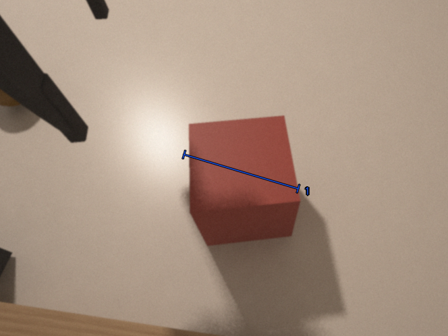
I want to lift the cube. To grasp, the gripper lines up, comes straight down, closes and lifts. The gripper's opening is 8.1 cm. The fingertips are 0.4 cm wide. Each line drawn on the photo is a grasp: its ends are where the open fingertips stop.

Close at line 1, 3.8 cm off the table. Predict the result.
It's held firmly, and lifts cleanly.
